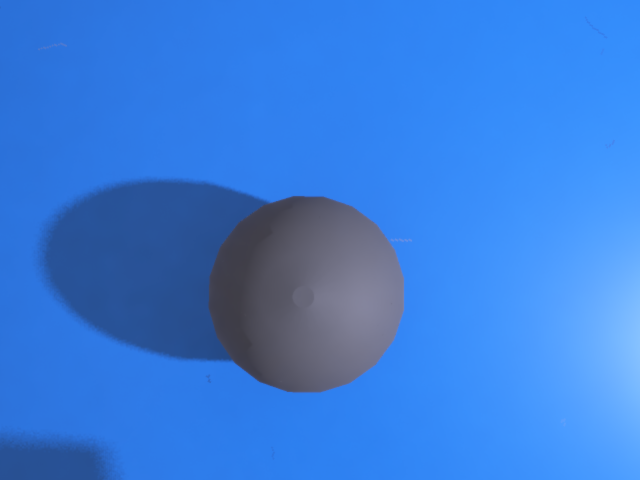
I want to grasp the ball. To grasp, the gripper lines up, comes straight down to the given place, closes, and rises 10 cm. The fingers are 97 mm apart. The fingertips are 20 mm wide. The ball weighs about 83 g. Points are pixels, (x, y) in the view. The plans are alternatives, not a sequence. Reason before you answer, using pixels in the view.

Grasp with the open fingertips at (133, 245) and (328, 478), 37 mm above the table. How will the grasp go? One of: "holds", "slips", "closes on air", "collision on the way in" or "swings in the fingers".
Way in: clear.
The fingers overlap it by 18 mm from their tips.
They meet a corner or a slope.
That's too steep for friction to hold.
Answer: slips

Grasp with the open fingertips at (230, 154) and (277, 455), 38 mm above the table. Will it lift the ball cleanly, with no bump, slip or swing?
Way in: clear.
The fingers overlap it by 25 mm from their tips.
Width at the pads: 60 mm
Once gripped, the pads press on it about 15° from head-on.
Weight: about 83 g
Center of mass: (306, 292), 17 mm horizontally from the middle of where it's gripped
The pads can hold that.
Answer: Yes.

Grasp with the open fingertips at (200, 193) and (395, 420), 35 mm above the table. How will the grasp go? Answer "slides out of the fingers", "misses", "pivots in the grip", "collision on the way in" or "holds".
Way in: clear.
The fingers overlap it by 29 mm from their tips.
Width at the pads: 63 mm
Once gripped, the pads press on it about 10° from head-on.
Weight: about 83 g
Center of mass: (306, 292), 5 mm horizontally from the middle of where it's gripped
The pads can hold that.
Answer: holds

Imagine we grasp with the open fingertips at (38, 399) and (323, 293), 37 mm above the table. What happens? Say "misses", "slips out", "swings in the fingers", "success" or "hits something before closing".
Way in: a finger hits the ball at (320, 288).
Answer: hits something before closing

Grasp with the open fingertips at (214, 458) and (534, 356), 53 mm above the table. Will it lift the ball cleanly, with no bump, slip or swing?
Way in: clear.
Between the pads: nothing. They close 3 mm to the side of it.
Answer: No.
